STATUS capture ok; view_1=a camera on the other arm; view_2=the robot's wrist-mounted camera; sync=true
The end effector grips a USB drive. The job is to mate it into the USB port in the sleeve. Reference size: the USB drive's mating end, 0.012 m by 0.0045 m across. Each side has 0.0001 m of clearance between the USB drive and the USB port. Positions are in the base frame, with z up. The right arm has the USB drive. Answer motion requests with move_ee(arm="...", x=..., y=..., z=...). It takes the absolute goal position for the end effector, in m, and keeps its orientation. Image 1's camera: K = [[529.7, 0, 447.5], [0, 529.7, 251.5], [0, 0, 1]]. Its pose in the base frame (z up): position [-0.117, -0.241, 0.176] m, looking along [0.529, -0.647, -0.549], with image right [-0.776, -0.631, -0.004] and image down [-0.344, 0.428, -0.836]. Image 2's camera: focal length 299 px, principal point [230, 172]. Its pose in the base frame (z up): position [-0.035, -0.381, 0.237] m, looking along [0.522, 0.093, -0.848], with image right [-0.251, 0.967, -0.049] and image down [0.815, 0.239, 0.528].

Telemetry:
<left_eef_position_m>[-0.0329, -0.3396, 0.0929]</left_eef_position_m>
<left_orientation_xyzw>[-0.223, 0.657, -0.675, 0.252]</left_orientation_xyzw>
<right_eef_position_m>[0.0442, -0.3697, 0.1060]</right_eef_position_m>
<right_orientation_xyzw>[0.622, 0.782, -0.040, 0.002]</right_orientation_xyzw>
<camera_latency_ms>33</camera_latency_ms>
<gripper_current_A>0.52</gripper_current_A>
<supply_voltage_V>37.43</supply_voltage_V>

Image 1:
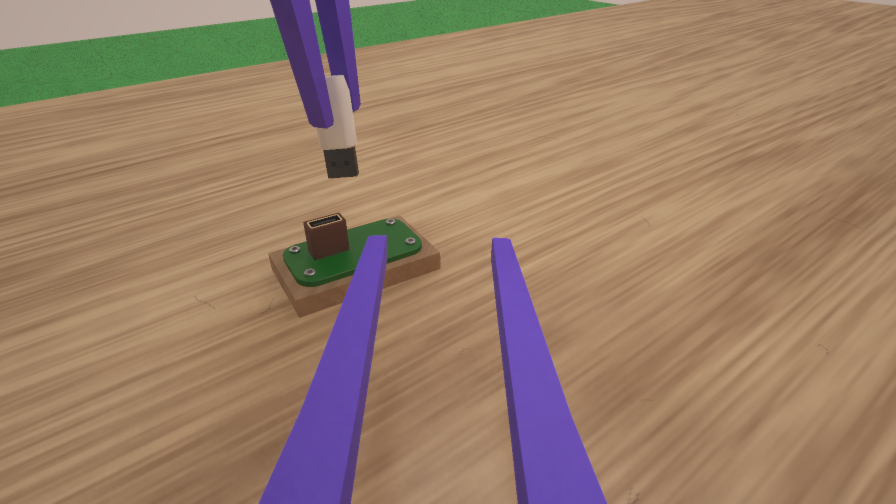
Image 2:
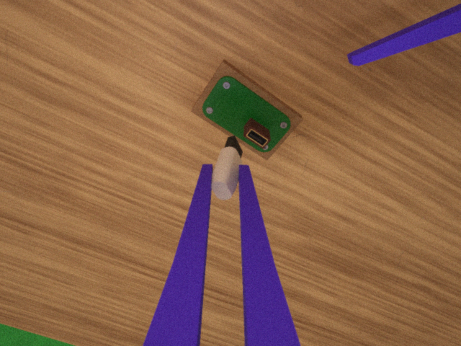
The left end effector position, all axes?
[-0.0329, -0.3396, 0.0929]

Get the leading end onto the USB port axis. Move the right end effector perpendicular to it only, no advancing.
move_ee(arm="right", x=0.0434, y=-0.3566, z=0.1060)
